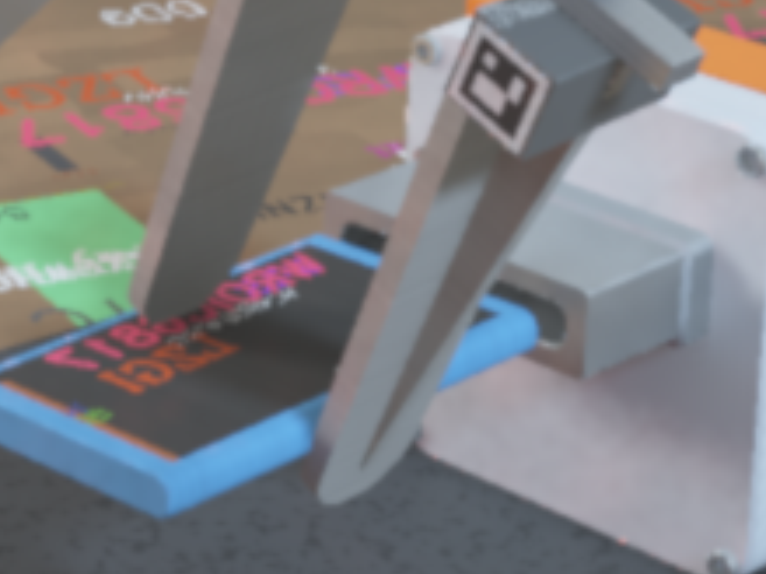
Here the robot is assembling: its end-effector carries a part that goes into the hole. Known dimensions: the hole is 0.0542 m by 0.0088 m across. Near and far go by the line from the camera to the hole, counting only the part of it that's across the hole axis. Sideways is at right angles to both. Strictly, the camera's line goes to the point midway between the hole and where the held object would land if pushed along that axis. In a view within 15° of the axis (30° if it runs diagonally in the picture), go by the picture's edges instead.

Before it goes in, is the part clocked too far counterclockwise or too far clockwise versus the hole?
counterclockwise

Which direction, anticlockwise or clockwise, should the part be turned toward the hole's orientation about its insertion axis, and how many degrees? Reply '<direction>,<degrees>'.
clockwise,2

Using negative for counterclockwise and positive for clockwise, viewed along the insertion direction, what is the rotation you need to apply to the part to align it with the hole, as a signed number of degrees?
+2°

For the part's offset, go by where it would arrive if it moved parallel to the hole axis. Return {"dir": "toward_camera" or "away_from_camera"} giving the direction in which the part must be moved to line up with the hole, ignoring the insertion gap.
{"dir": "away_from_camera"}

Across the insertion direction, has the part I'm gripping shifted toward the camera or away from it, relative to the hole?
It has shifted toward the camera.

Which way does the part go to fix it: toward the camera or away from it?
Away from the camera, 14.7 mm.

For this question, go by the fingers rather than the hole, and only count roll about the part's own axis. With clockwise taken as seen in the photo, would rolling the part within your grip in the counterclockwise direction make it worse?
Yes

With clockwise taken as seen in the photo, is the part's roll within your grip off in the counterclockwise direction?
Yes
